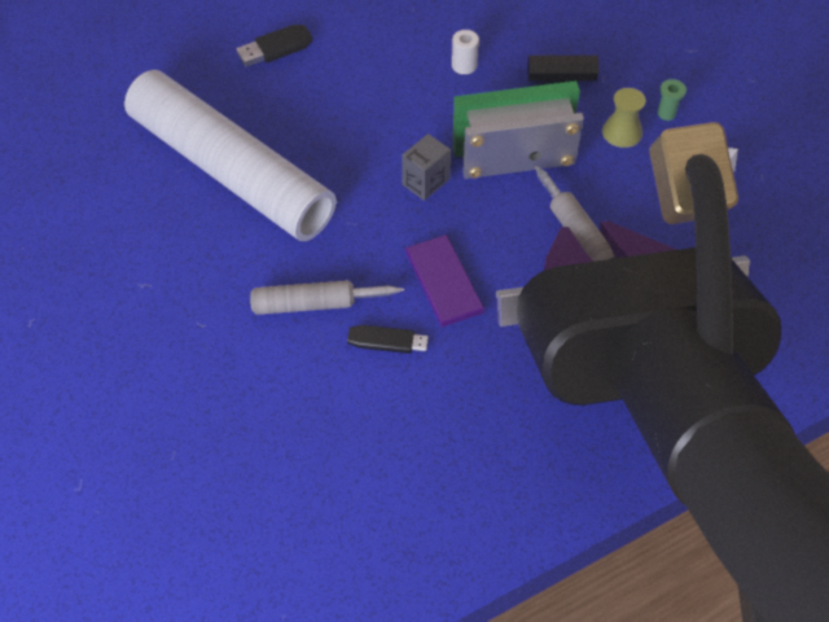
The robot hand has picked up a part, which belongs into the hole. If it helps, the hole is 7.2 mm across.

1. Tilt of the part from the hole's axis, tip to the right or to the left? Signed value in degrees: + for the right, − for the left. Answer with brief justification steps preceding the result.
Tip at (535, 165)
50 mm back along its center line: (584, 233)
If it were straight, that would be at (557, 240)
The difference has a component of 28.4 px to the right
At about 2.0 px/mm, that's 28.4 / 2.0 = 14.2 mm
Its rear end leans asin(14.2 / 50) = 16° that way, so its tip points to the left
=> -16
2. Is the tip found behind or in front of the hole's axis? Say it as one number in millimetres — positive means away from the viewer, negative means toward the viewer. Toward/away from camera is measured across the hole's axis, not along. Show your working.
Tip at (535, 165), hole at (535, 156)
Gap along the axis ≈ 2.2 mm
Pushed straight in, it lands at (534, 162)
Its miss has a component of 5.8 px away from the viewer
Scale that way ≈ 1.18 px/mm
Offset = 5.8 / 1.18 = 4.9 mm
=> 4.9
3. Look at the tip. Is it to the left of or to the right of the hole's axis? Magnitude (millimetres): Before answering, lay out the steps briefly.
Tip at (535, 165), hole at (535, 156)
Gap along the axis ≈ 2.2 mm
Pushed straight in, it lands at (534, 162)
Its miss has a component of 2.7 px to the left
Scale that way ≈ 1.91 px/mm
Offset = 2.7 / 1.91 = 1.4 mm
=> left, 1.4 mm
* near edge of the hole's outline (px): (534, 151)
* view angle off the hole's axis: 52°
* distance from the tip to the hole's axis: 5.1 mm
